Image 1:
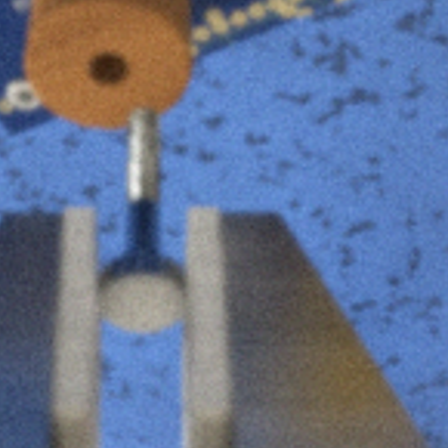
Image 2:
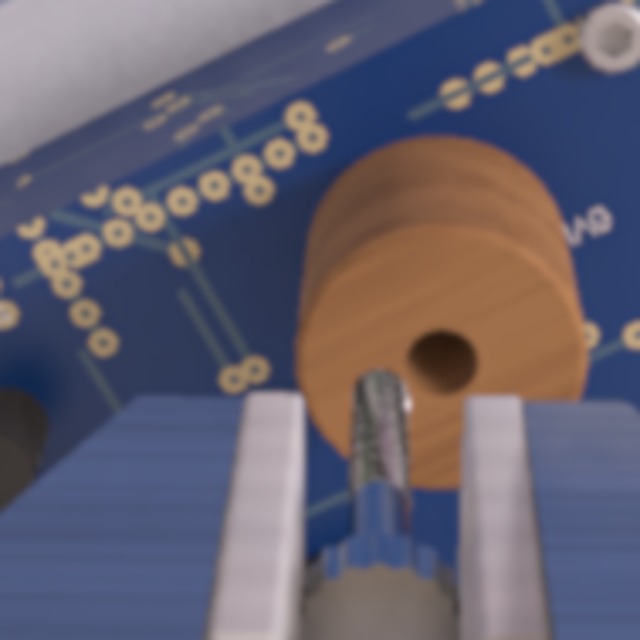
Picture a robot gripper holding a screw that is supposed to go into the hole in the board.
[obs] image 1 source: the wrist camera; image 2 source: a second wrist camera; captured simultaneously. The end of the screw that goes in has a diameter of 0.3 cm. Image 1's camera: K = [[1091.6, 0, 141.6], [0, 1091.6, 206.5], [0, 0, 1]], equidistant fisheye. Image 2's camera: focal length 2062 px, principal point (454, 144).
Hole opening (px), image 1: (108, 69)
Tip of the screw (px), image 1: (144, 119)
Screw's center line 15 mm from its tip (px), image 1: (143, 235)
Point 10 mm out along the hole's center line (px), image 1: (106, 138)
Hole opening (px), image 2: (442, 362)
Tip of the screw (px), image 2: (379, 392)
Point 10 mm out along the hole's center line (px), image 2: (445, 447)
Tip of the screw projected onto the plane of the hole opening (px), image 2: (380, 343)
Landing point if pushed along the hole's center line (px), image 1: (144, 78)

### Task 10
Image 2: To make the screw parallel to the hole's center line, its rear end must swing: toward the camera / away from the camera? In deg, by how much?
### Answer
1.0 degrees toward

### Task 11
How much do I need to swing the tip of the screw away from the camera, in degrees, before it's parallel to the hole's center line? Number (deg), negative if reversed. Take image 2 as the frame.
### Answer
1.0

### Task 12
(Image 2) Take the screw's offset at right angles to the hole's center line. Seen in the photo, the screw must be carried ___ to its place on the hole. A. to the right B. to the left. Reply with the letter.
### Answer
A

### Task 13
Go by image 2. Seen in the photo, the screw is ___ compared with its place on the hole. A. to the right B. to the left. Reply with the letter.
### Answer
B

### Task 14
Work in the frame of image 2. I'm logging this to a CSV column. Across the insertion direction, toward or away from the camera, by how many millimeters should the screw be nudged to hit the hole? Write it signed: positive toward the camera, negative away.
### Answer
-1.2

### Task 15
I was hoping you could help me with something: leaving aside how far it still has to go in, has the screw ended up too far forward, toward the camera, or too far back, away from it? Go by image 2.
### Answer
forward

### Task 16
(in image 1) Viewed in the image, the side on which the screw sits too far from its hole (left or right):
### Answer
Right
